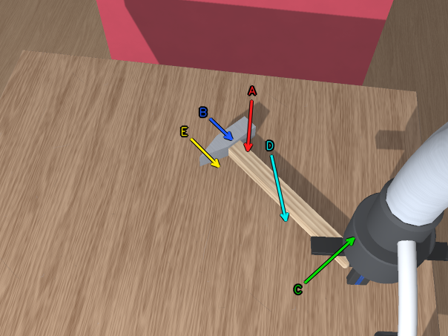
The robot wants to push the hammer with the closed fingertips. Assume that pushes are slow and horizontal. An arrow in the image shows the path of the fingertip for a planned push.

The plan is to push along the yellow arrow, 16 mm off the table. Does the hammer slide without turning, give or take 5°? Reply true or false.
false
